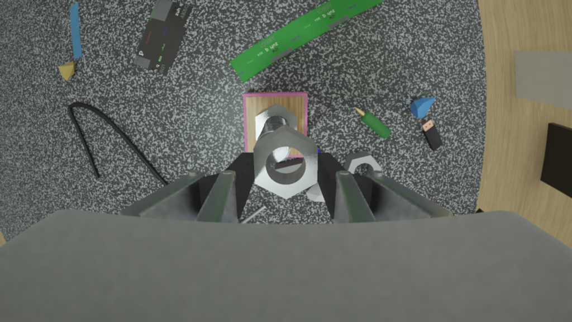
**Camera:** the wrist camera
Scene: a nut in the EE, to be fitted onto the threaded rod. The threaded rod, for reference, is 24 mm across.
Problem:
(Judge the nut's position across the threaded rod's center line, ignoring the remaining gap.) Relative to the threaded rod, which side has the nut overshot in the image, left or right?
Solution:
Right
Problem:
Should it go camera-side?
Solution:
Yes.
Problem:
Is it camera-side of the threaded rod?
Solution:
No.
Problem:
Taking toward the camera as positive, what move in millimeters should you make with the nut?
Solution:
4.8 mm
